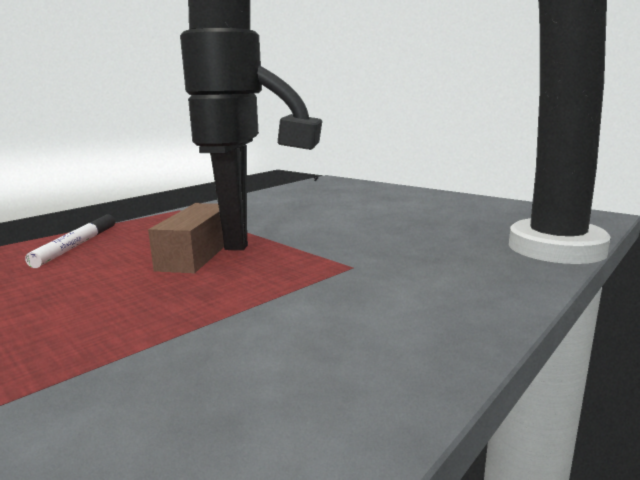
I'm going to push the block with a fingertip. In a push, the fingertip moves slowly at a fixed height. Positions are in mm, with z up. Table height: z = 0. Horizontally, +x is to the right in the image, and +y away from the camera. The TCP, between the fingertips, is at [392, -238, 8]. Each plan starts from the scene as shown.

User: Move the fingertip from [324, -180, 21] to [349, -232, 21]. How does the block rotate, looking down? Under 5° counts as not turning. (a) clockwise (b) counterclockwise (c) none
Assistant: a

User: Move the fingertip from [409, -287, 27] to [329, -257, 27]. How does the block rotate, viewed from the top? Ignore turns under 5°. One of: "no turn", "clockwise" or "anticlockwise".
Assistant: clockwise

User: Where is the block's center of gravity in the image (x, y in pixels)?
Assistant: [194, 235]

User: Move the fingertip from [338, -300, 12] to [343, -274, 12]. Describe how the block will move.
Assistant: It slides along with almost no turn.

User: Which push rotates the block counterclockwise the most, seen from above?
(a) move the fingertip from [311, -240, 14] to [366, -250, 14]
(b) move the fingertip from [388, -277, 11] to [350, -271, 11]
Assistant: (a)

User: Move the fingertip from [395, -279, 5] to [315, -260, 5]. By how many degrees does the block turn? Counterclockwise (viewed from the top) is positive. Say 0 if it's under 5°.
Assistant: -51

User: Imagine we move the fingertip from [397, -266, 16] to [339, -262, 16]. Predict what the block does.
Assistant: It slides, and turns clockwise by about 35° (seen from above).

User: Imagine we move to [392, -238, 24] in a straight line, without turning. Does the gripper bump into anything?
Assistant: No

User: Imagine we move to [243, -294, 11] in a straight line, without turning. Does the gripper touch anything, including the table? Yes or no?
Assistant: Yes
